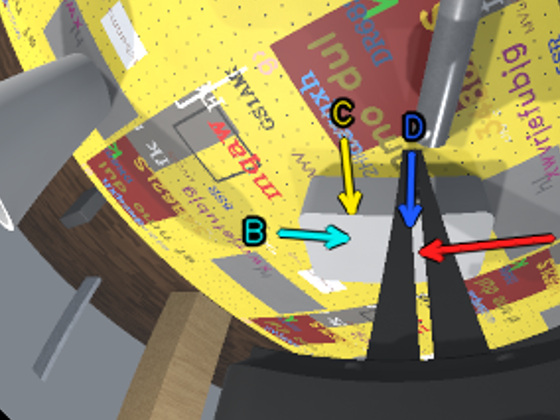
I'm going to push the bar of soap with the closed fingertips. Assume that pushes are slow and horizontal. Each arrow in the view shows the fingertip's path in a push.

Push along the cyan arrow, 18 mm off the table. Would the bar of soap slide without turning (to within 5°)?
Yes.
